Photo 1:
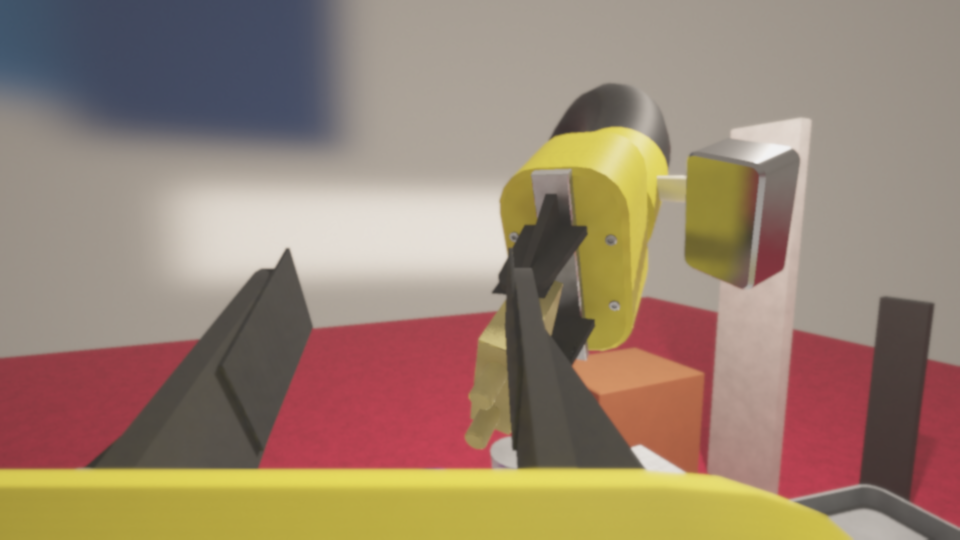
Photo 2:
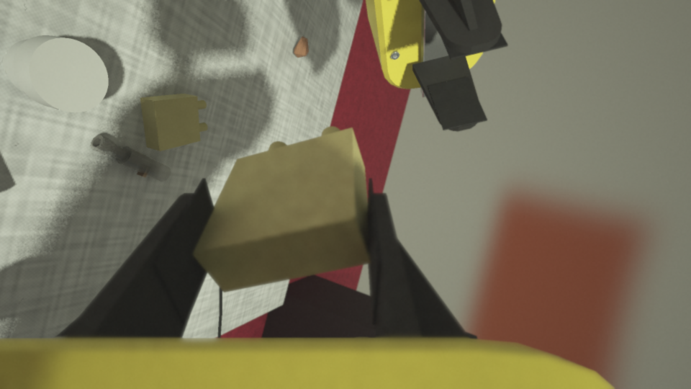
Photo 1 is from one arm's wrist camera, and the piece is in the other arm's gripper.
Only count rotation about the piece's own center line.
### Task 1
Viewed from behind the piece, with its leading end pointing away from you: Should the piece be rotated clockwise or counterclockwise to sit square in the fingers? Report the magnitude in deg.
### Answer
clockwise, 17°
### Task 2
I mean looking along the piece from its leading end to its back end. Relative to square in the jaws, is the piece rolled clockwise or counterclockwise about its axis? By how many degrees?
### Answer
clockwise, 17°
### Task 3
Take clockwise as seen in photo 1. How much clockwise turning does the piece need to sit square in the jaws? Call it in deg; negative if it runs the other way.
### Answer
-17
